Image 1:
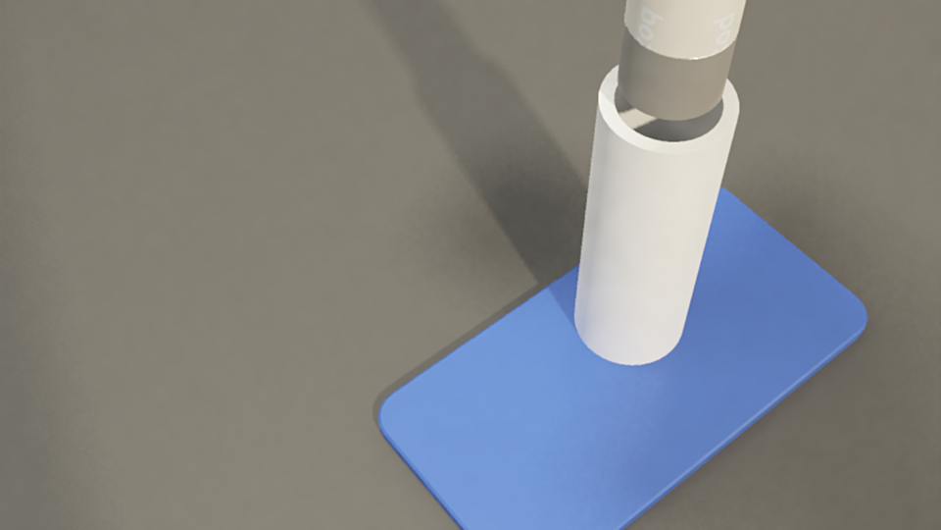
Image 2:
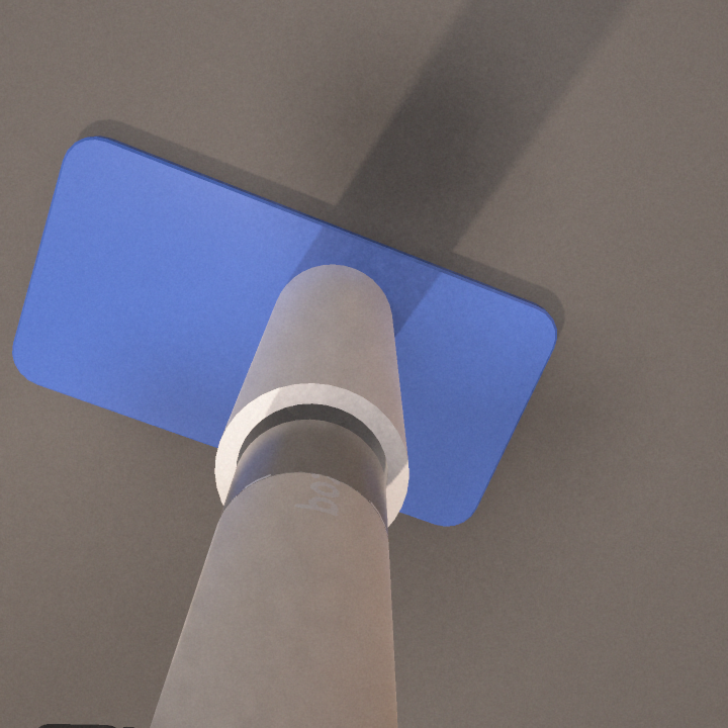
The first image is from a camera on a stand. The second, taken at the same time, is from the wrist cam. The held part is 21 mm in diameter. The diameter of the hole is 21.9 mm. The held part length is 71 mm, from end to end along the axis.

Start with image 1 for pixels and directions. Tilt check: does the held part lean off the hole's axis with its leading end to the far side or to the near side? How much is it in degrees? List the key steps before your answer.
Leading end at (670, 82)
10 mm back along its center line: (677, 44)
If it were straight, that would be at (677, 44)
The difference has a component of 0.0 px to the far side
At about 3.68 px/mm, that's 0.0 / 3.68 = 0.0 mm
Its rear end leans asin(0.0 / 10) = 0° that way
=> 0°
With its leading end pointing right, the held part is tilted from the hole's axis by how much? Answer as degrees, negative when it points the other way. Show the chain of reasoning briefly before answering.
Leading end at (670, 82)
10 mm back along its center line: (677, 44)
If it were straight, that would be at (677, 44)
The difference has a component of 0.0 px right
At about 5.34 px/mm, that's 0.0 / 5.34 = 0.0 mm
Its rear end leans asin(0.0 / 10) = 0° that way
=> 0
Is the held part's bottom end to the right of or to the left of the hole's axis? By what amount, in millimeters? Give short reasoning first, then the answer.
Leading end at (670, 82), hole at (668, 101)
Gap along the axis ≈ 5.2 mm
Pushed straight in, it lands at (667, 100)
Its miss has a component of 1.7 px left
Scale that way ≈ 5.05 px/mm
Offset = 1.7 / 5.05 = 0.3 mm
=> 0.3 mm left
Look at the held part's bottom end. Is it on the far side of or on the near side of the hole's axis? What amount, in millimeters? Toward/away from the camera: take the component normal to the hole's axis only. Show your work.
Image 1: leading end at (670, 82), hole at (668, 101)
Image 2: leading end at (309, 488), hole at (312, 474)
Let g be the gap along the axis, d the offset away from image 1's camera, and s the offset to the right in image 1
s ≈ -0.3 mm
In image 1 it looks 3.7 mm out along the axis: 0.7 g + 0.71 d = 3.7
In image 2 it looks 0.0 mm across the axis (right is positive): 0.91 d + 0.42 s = 0.0
Solving: g = 5.1 mm, d = 0.1 mm
=> 0.1 mm to the far side
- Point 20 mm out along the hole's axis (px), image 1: (682, 25)
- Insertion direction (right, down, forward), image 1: [0.01, 0.58, 0.81]
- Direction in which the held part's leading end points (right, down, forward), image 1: [0.01, 0.58, 0.81]
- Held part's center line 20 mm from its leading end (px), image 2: (299, 568)
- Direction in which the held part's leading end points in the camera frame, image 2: [0.00, -0.32, 0.95]
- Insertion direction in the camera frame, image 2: [0.00, -0.32, 0.95]
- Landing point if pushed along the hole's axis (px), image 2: (312, 472)
